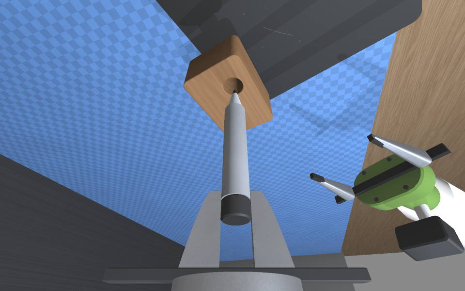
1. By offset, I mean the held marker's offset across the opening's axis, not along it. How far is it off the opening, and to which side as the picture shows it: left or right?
1.6 mm to the right
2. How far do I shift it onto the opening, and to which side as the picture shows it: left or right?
1.6 mm to the left
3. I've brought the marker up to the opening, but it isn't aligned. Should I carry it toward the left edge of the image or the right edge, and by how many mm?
The left edge, 1.6 mm
